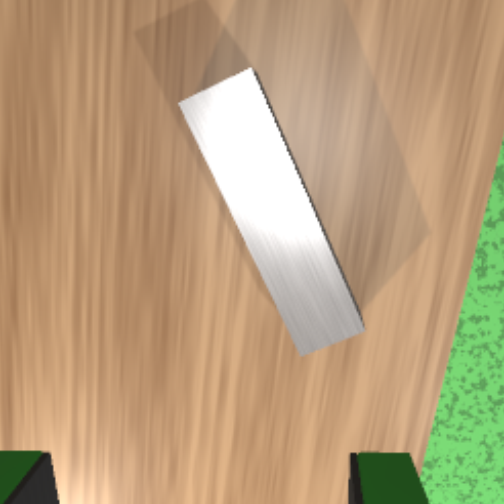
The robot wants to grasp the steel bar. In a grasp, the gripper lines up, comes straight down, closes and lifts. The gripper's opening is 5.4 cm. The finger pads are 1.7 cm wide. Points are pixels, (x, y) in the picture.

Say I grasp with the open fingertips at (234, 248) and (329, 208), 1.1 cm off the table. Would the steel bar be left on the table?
No
